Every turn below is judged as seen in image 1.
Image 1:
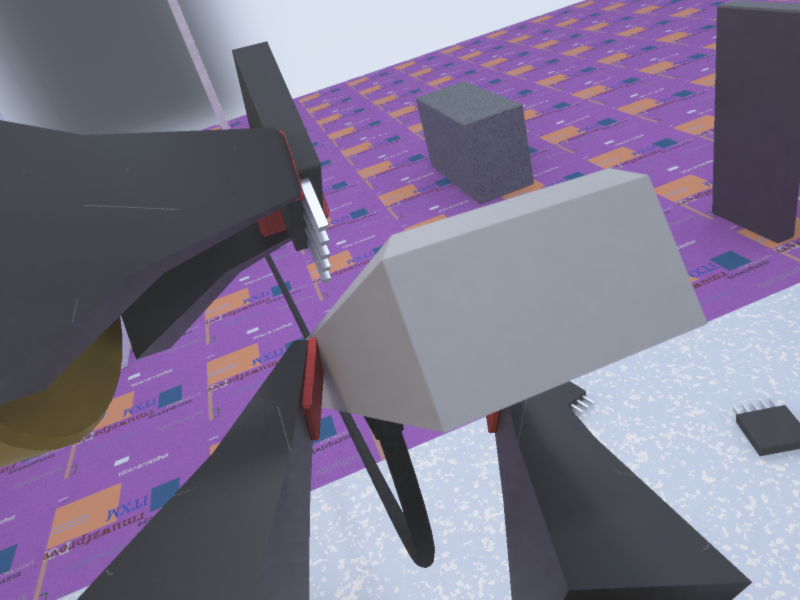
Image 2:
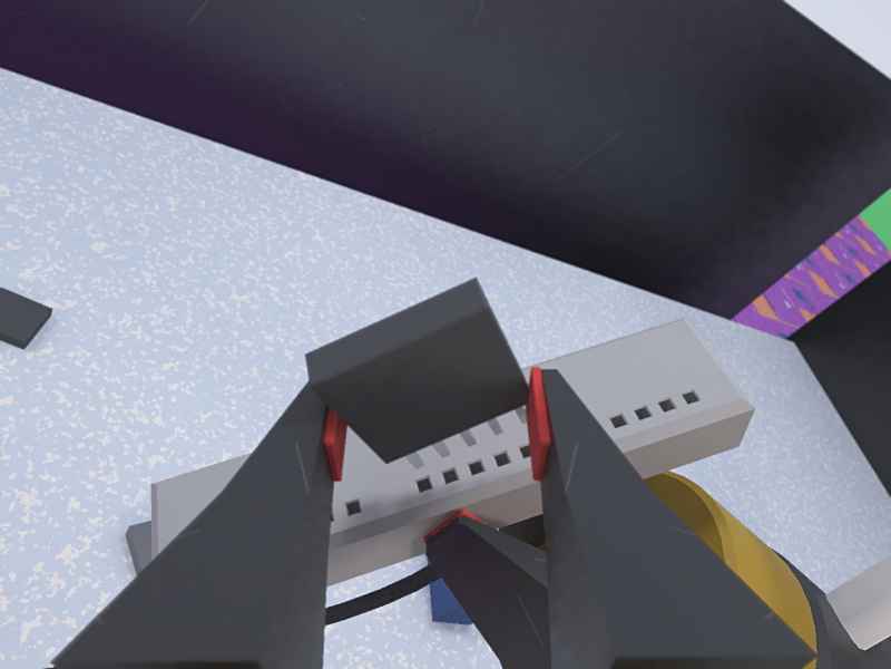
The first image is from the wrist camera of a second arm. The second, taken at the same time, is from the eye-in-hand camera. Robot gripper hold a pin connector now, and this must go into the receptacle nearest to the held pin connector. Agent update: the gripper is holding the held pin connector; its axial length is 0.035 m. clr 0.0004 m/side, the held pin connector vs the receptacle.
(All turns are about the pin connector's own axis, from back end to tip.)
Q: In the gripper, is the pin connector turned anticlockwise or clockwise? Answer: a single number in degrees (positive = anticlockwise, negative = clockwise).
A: -15
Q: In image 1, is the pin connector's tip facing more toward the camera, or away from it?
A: toward
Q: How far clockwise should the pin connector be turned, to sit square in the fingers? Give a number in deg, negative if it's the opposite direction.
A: -15
